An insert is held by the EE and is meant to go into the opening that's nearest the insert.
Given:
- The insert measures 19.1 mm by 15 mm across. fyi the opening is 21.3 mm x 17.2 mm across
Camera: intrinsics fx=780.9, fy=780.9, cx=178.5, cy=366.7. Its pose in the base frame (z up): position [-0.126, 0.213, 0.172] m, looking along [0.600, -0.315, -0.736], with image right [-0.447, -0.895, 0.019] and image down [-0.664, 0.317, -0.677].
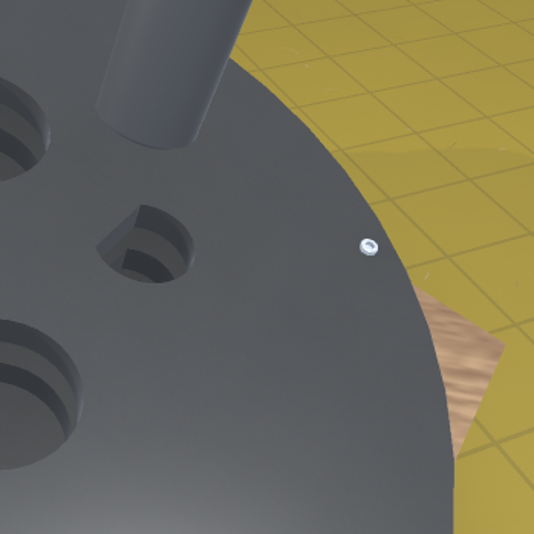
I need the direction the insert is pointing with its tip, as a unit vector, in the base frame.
[0.11, 0.31, -0.95]
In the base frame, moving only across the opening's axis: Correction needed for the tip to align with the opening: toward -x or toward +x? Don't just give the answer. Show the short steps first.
Move to the right ≈ 6.7 mm, along [-0.55, -0.79, -0.26]
Move away from the viewer ≈ -2.7 mm, along [0.80, -0.59, 0.10]
x: 6.7 × -0.55 + -2.7 × 0.8 = -5.8 mm
Final answer: -x
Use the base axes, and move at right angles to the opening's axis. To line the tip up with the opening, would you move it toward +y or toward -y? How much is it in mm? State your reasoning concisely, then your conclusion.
Move to the right ≈ 6.7 mm, along [-0.55, -0.79, -0.26]
Move away from the viewer ≈ -2.7 mm, along [0.80, -0.59, 0.10]
y: 6.7 × -0.79 + -2.7 × -0.59 = -3.7 mm
Final answer: -y, 3.7 mm
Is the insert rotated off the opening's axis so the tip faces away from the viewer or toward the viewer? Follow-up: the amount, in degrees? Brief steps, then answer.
If it were straight, the insert would be seen about 52° from end-on
It's seen about 63° from end-on
Its tail end leans 63 - 52 = 11° away from the viewer, so its tip points toward the viewer
Final answer: toward, 11°
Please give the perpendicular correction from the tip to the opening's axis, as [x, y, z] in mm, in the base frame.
[-5.8, -3.7, -2.0]
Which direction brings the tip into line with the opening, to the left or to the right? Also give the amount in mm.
right, 6.7 mm
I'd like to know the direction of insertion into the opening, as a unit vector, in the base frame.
[0.23, 0.15, -0.96]
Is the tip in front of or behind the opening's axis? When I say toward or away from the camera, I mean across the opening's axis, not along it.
behind
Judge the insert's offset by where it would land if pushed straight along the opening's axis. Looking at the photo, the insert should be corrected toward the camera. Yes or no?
Yes
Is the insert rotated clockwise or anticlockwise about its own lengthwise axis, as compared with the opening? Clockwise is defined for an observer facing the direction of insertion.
clockwise
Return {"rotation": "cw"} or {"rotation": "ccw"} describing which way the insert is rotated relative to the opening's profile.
{"rotation": "cw"}
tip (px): (144, 121)
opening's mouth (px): (144, 242)
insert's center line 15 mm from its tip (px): (172, 42)
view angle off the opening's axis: 44°
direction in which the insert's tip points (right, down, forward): [-0.34, 0.67, 0.66]
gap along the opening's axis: 26.2 mm
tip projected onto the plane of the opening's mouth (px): (116, 223)
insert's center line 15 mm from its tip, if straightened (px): (164, 48)
